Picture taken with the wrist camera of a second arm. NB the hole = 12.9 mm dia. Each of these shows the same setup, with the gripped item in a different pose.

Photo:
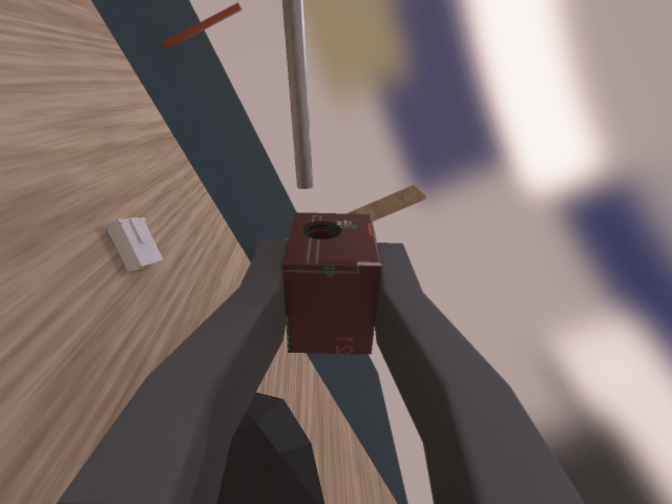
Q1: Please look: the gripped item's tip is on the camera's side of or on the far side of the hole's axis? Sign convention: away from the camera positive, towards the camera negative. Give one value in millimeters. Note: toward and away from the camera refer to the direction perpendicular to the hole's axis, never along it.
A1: 12.2
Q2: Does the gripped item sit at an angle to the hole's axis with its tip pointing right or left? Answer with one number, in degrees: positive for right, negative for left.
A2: 3
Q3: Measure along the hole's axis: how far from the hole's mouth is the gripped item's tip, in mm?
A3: 10.3 mm

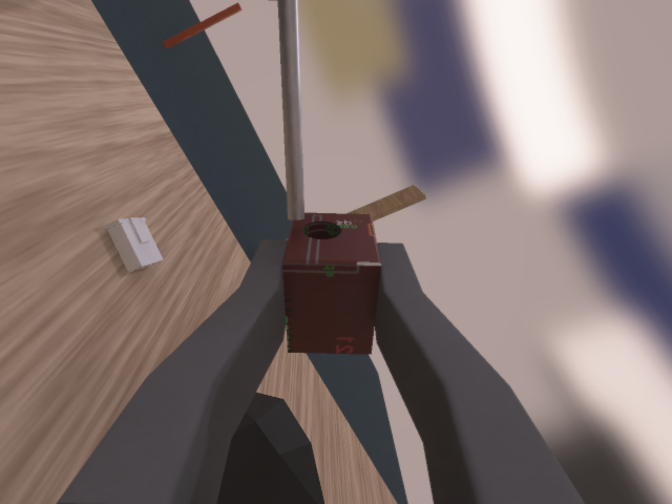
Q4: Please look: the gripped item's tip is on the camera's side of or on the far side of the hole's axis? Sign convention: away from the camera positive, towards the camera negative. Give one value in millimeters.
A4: 1.2
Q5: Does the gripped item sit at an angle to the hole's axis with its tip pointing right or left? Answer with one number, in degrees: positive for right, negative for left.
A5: 1
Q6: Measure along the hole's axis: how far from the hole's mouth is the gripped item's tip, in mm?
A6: 3.6 mm
